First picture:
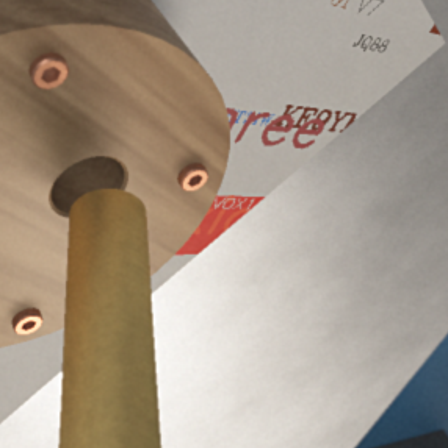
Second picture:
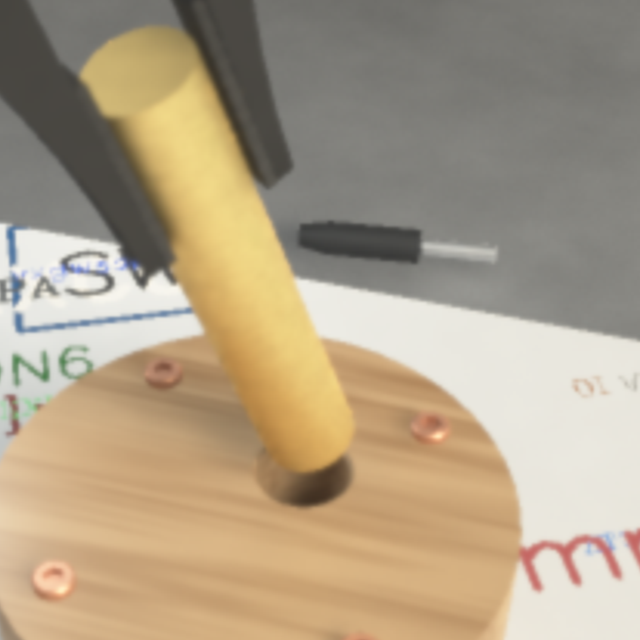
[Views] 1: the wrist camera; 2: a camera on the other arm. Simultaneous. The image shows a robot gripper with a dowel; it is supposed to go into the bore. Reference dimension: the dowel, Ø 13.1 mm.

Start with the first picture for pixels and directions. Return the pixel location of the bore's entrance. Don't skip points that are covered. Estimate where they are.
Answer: (89, 187)
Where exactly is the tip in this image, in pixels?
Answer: (108, 215)
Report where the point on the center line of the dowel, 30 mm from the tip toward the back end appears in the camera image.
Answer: (109, 388)
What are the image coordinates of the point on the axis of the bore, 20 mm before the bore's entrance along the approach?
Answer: (131, 278)
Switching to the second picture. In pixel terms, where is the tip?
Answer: (309, 432)
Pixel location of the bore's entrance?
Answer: (303, 469)
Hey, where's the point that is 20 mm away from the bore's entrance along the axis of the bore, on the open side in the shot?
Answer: (305, 366)
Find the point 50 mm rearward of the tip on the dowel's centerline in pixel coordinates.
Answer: (195, 193)
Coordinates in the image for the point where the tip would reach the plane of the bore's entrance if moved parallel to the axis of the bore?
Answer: (308, 467)
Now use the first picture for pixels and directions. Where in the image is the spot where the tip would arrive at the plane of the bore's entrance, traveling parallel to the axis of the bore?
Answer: (94, 186)
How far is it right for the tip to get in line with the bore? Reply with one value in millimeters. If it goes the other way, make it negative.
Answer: -0.9
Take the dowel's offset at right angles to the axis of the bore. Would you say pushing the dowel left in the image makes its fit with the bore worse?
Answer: No
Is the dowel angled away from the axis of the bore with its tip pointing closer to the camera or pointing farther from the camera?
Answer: Farther
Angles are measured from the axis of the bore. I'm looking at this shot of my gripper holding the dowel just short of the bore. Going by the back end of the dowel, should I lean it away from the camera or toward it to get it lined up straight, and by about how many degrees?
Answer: Away from the camera, 5.9°
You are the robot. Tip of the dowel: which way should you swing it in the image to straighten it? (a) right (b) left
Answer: b
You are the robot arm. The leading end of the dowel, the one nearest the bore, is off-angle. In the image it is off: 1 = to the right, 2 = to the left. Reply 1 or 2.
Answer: 1
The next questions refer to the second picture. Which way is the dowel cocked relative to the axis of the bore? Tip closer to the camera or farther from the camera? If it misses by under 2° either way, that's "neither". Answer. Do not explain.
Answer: Farther
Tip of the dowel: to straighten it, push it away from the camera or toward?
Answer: Toward
